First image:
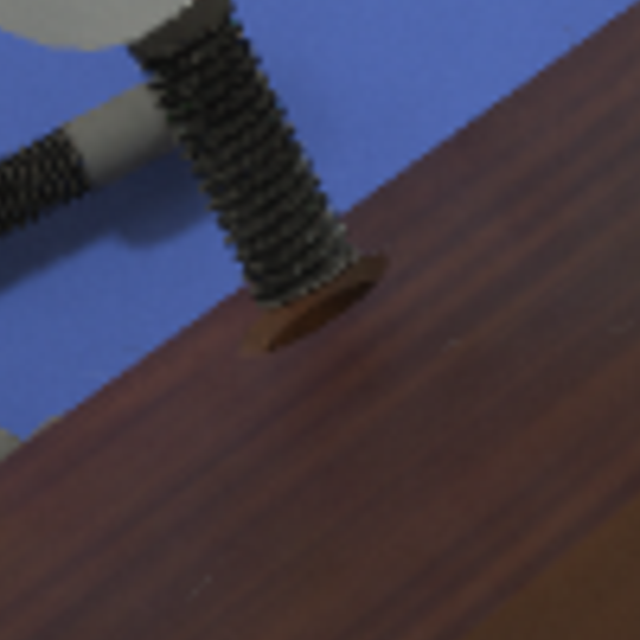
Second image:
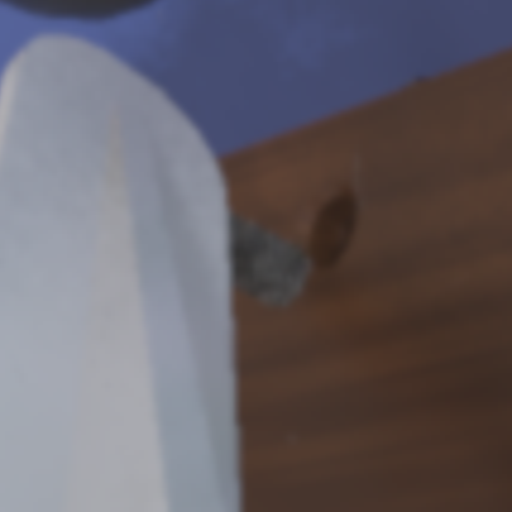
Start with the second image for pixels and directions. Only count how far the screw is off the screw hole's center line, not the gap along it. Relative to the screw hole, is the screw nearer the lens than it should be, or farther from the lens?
Nearer
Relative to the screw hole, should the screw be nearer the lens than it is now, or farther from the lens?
Farther
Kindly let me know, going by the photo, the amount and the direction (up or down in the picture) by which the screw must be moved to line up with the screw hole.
Up, 6 mm
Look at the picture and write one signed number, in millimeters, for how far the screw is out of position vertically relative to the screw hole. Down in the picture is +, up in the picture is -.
+6 mm
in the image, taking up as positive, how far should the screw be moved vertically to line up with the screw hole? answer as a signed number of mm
+6 mm
